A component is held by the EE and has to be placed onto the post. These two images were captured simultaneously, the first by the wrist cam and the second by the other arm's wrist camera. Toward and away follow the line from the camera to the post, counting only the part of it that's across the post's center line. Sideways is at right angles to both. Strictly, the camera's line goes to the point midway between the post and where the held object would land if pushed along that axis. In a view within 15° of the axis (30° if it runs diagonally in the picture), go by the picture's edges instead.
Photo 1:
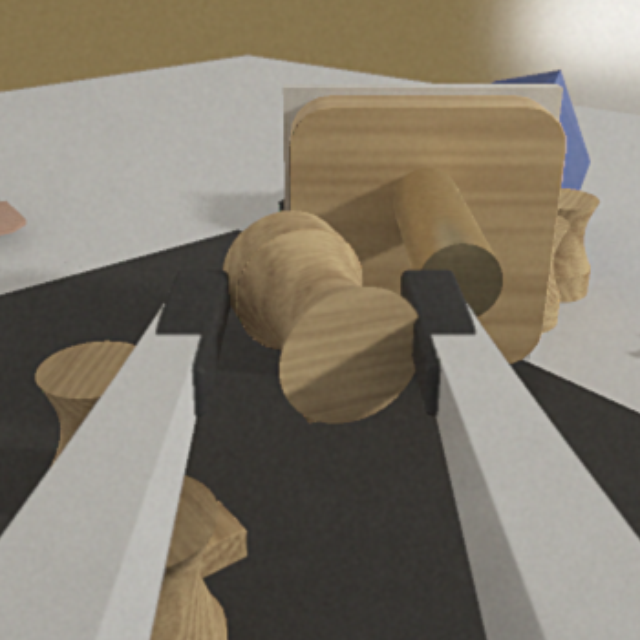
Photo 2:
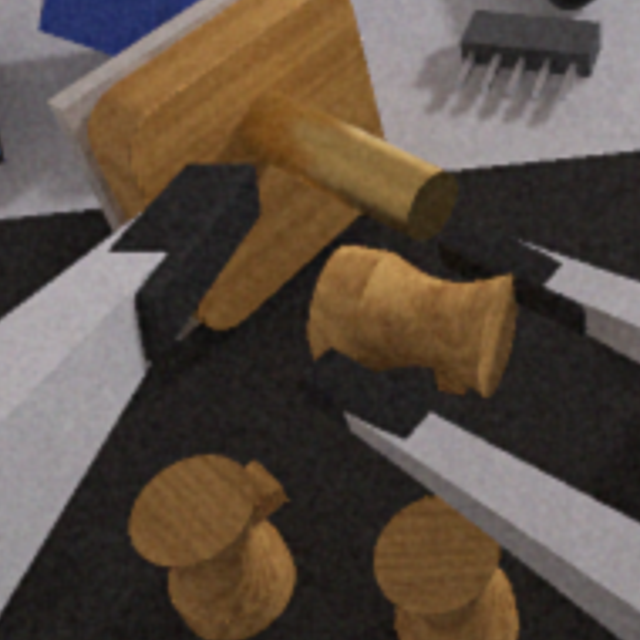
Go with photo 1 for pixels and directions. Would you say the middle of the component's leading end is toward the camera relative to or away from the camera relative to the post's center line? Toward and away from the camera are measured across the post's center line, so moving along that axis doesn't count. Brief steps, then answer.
Photo 1: leading end at (283, 270), post at (460, 283)
Photo 2: leading end at (336, 304), post at (433, 206)
Let g be the gap along the axis, d the offset away from photo 1's camera, and s the offset to the right in photo 1
s ≈ -30.9 mm
In photo 1 it looks -13.7 mm out along the axis: 0.44 g + 0.87 d + 0.21 s = -13.7
In photo 2 it looks -7.8 mm out along the axis: 0.85 g + 0.49 d + 0.21 s = -7.8
Solving: g = 4.6 mm, d = -10.6 mm
=> Toward
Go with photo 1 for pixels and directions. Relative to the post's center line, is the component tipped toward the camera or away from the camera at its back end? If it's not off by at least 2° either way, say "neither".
Away
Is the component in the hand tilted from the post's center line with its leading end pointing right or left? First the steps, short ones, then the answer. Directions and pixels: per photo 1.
Leading end at (283, 270)
30 mm back along its center line: (348, 351)
If it were straight, that would be at (277, 352)
The difference has a component of 68.5 px right
At about 6.88 px/mm, that's 68.5 / 6.88 = 10.0 mm
Its back end leans asin(10.0 / 30) = 19° that way, so its leading end points left
=> Left
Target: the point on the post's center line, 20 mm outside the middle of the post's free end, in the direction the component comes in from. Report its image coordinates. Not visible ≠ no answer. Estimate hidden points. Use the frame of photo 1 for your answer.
(481, 333)
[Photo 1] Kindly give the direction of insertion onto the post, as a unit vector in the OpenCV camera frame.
[0.00, -0.40, 0.92]
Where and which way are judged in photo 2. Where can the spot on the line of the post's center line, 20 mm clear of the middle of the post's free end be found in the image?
(509, 243)
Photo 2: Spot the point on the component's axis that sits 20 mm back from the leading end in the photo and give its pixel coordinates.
(437, 324)
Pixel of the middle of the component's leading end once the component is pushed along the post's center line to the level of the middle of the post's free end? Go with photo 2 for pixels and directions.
(318, 294)
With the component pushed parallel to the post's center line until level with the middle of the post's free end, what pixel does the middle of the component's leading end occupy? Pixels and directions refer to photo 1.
(284, 260)
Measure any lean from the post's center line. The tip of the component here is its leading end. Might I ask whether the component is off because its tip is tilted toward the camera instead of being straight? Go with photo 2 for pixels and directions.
Yes
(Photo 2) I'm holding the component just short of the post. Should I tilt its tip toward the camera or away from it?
Away from the camera.
